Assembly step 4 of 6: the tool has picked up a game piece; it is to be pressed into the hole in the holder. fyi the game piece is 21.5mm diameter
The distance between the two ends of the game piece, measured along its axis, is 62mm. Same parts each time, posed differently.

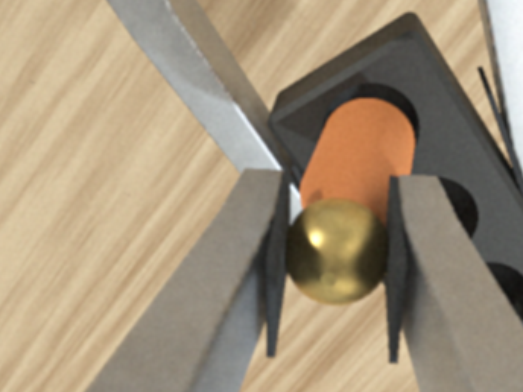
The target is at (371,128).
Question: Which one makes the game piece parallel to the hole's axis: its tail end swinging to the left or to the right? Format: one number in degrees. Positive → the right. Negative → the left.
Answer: 5

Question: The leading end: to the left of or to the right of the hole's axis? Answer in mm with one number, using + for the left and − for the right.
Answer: 0.5

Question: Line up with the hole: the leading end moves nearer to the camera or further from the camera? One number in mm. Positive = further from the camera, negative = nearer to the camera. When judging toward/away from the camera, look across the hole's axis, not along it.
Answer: 0.6

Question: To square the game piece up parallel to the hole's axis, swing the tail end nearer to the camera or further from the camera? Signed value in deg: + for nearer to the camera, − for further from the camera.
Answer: 0
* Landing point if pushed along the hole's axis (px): (369,126)
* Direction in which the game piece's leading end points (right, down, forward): [0.16, -0.42, 0.89]
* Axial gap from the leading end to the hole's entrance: 9.4 mm

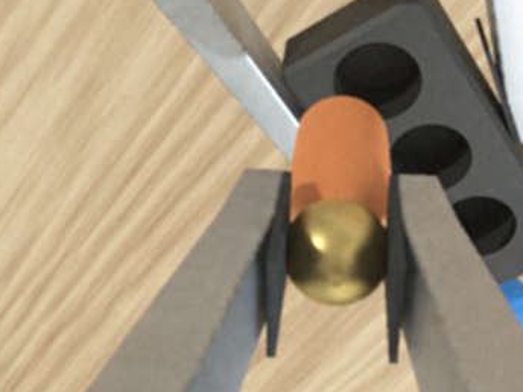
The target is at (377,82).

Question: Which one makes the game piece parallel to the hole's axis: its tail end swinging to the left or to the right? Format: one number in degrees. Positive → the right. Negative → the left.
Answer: 0

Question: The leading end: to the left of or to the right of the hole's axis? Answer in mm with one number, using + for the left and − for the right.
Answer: 9.0

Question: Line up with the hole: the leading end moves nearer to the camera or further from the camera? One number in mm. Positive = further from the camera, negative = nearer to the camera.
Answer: 2.0

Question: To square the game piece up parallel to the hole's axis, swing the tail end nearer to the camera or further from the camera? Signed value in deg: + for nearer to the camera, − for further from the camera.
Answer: -11
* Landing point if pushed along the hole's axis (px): (343,76)
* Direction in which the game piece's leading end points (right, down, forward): [0.04, -0.44, 0.90]
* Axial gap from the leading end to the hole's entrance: 30.3 mm

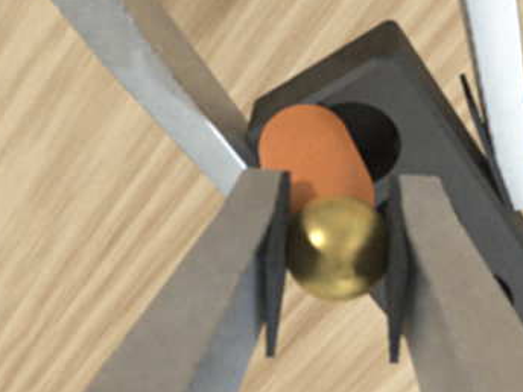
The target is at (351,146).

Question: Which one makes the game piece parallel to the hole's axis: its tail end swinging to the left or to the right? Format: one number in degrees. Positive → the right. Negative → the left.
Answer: -9

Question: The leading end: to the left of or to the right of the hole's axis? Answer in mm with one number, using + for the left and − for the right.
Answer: 11.3

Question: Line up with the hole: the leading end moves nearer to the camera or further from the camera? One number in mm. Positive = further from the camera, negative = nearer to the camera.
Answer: 0.7

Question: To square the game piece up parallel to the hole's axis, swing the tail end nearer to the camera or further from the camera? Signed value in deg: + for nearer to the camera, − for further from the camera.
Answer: -10
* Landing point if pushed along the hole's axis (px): (305,140)
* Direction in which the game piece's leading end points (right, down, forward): [-0.13, -0.38, 0.91]
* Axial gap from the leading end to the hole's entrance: 3.5 mm

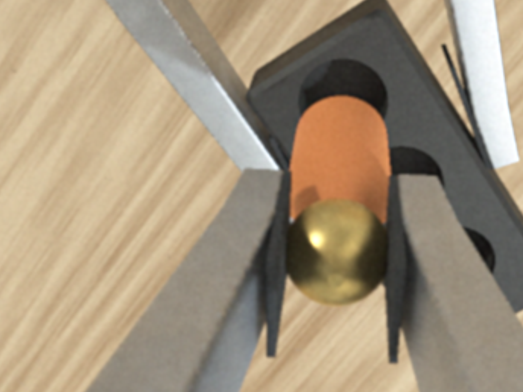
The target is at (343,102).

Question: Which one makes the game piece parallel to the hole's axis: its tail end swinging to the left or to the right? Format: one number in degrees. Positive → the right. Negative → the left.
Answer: 0

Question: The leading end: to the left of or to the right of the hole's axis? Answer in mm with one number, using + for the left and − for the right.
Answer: 0.1

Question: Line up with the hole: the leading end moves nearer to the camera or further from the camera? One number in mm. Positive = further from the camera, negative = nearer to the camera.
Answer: 0.1

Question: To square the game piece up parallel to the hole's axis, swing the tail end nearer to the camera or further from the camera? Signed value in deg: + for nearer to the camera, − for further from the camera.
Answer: 0
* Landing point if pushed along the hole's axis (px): (343,101)
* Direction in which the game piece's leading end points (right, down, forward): [0.04, -0.44, 0.90]
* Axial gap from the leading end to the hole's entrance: 25.6 mm

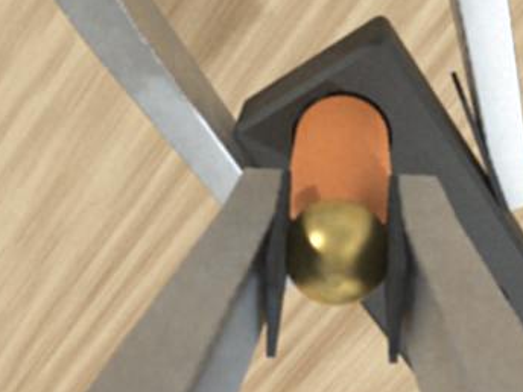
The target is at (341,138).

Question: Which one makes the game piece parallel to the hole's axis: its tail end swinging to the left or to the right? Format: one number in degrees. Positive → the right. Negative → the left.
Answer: 0

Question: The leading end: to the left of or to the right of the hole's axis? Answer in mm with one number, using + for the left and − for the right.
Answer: 0.0

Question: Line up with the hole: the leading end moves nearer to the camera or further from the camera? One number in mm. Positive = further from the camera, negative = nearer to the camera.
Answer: 0.0

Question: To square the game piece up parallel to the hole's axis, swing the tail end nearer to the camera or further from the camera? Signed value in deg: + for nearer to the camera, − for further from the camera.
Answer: 0
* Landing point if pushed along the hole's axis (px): (341,138)
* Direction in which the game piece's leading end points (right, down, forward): [0.04, -0.44, 0.90]
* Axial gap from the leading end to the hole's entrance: 0.2 mm

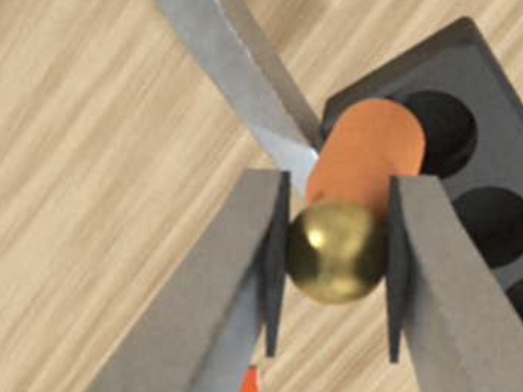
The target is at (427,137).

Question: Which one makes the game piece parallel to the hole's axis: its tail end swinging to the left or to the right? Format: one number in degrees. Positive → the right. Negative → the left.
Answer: 8

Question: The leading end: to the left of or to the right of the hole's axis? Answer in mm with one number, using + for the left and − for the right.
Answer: 11.7

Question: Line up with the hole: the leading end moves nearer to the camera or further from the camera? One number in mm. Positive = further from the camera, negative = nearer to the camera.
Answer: 1.2

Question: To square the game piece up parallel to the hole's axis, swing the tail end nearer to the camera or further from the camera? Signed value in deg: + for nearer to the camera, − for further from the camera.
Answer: -1
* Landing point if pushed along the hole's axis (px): (378,135)
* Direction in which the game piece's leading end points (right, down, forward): [0.20, -0.42, 0.88]
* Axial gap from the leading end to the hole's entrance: 3.9 mm

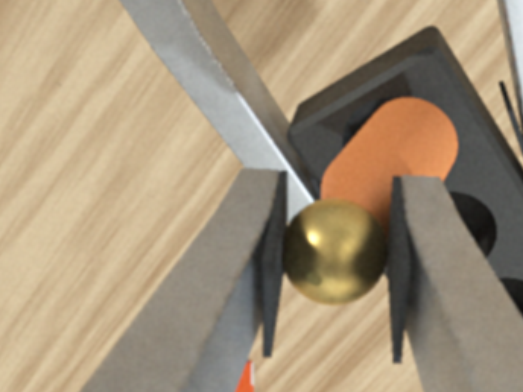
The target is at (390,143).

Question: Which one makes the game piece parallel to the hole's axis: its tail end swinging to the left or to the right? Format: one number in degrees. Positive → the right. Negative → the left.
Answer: 15

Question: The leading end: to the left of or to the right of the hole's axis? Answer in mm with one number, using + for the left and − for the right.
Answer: -5.2

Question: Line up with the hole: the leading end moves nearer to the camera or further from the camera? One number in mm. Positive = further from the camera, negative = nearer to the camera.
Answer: 4.9

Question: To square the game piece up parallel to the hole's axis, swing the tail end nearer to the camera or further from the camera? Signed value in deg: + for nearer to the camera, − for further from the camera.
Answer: 1
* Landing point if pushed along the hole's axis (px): (412,126)
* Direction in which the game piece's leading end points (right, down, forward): [0.36, -0.42, 0.83]
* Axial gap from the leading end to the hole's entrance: 9.2 mm

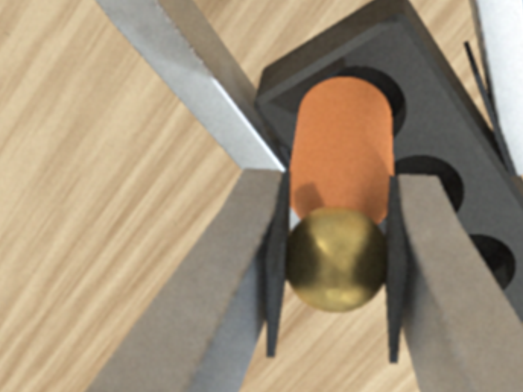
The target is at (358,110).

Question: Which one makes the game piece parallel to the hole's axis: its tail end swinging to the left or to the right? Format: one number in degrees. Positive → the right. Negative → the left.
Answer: 1

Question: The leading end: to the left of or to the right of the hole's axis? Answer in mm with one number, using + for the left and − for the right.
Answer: 3.2

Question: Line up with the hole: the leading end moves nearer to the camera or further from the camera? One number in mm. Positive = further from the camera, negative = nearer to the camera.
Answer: 3.5

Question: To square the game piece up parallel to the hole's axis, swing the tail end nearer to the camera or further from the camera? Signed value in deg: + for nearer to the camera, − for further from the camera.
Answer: 1
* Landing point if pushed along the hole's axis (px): (345,97)
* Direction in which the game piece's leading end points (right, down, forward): [0.05, -0.55, 0.83]
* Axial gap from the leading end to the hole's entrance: 11.1 mm
